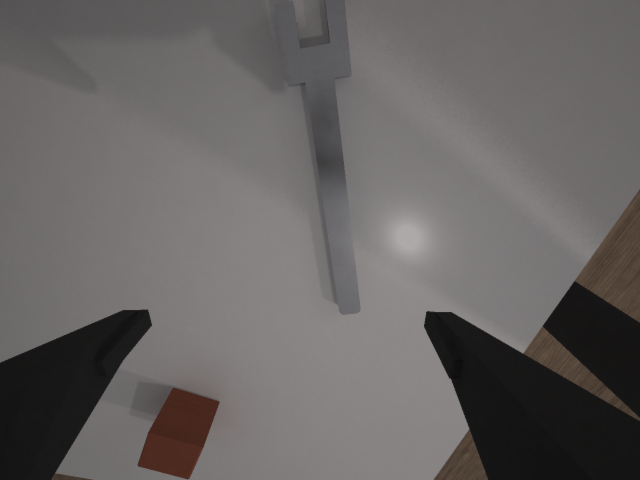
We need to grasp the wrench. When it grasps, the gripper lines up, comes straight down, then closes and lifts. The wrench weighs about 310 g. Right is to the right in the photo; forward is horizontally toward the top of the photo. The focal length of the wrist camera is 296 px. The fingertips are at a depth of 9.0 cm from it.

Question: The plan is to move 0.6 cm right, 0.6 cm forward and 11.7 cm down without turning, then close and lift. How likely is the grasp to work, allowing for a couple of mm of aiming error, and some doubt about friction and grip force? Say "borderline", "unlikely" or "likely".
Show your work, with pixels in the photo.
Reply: Open fingertips: (252, 199) and (377, 199)
Their height above the table: 1.3 cm
Way in: clear.
Between the pads: nothing. They close 0.3 cm short of it.
Answer: unlikely

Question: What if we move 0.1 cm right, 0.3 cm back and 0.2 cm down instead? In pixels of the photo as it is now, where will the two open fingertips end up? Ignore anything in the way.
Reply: (158, 319) and (423, 321)

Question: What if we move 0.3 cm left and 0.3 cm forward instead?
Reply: (139, 307) and (416, 308)

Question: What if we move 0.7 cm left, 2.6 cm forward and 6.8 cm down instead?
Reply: (200, 186) and (371, 186)

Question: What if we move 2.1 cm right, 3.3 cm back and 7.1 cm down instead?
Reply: (267, 287) and (413, 288)

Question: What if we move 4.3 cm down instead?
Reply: (203, 256) and (392, 257)

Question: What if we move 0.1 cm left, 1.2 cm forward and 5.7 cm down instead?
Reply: (207, 219) and (385, 220)

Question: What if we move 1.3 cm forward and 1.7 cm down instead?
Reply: (168, 253) and (413, 254)
